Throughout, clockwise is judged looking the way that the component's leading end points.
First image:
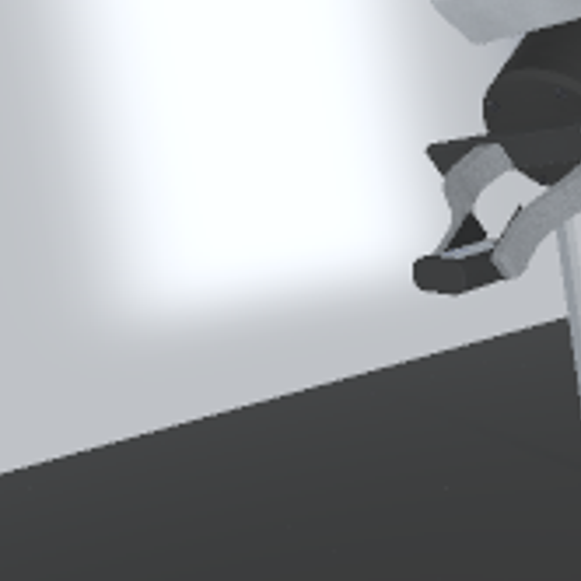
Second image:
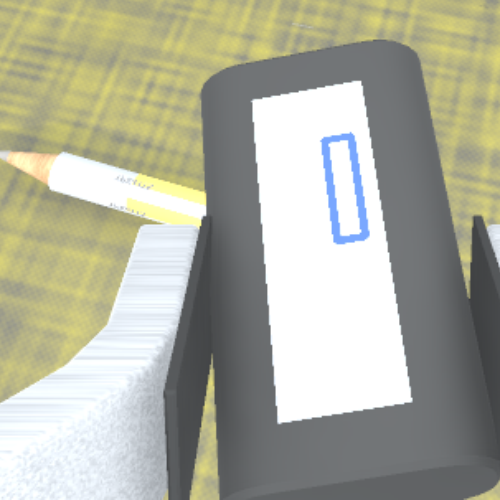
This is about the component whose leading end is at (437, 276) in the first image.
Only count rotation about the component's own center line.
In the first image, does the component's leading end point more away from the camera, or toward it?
toward
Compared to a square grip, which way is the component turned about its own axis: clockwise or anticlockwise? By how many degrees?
anticlockwise, 10°
